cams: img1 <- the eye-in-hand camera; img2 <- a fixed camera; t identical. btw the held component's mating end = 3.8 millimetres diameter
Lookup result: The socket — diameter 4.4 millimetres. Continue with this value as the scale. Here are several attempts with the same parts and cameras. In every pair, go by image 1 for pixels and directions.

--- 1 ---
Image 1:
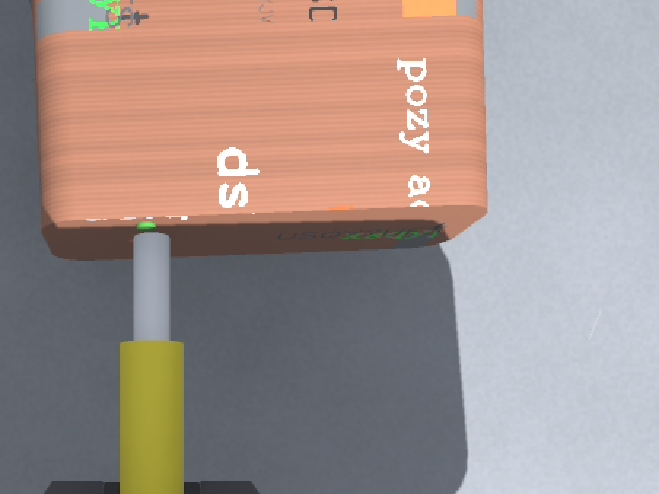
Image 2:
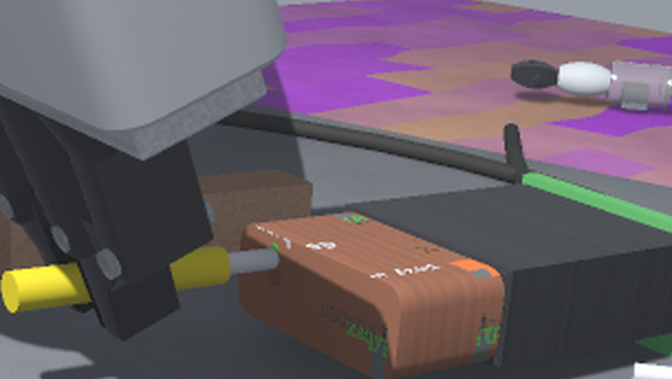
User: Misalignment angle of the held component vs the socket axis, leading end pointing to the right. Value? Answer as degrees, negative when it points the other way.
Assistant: 2
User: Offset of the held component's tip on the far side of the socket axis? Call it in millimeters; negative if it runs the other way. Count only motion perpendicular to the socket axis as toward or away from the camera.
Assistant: -3.6
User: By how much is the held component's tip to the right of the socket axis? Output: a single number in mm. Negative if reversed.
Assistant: 0.6
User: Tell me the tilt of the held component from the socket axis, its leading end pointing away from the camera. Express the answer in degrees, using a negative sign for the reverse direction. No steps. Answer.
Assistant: 0

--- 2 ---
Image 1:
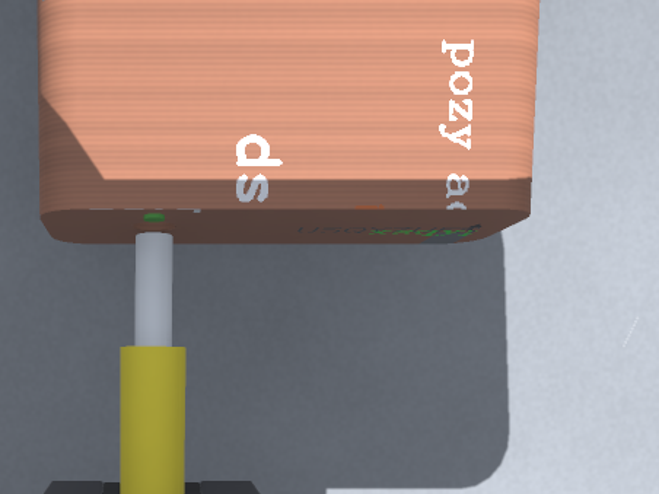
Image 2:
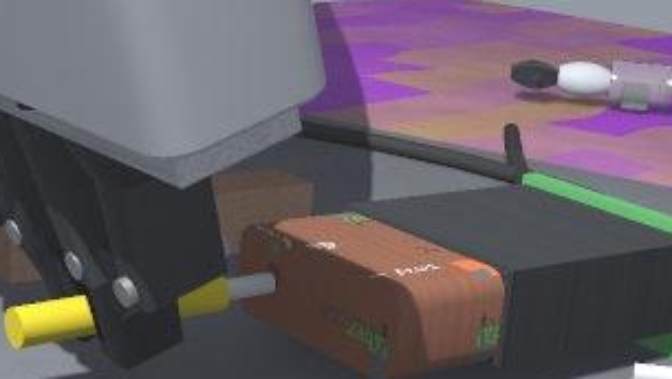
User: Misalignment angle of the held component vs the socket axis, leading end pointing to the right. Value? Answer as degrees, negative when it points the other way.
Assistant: 0
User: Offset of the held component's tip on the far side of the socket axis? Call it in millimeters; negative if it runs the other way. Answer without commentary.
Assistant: 1.2
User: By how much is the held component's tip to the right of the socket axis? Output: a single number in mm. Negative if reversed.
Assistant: 0.0
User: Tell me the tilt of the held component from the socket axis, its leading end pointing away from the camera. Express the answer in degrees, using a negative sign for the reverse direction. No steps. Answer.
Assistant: -2
